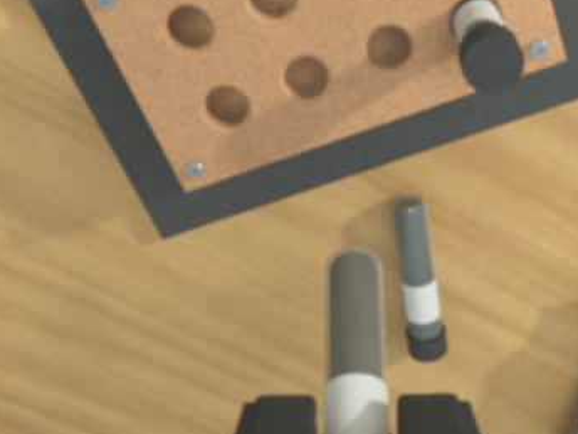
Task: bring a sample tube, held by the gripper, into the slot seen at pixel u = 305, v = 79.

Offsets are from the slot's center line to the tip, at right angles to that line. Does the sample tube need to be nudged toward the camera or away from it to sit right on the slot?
Toward it
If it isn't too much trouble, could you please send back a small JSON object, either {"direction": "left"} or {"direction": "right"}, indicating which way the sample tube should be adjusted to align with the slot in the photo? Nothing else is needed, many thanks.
{"direction": "left"}
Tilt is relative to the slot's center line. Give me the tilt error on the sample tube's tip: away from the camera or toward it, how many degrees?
Toward the camera, 17.9°
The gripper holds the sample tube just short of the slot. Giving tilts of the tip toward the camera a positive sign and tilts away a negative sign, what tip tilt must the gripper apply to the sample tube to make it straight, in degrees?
-17.9°
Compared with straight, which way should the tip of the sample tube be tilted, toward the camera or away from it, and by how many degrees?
Away from the camera, 17.9°
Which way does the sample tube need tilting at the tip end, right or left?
Right
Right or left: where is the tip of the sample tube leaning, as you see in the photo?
left
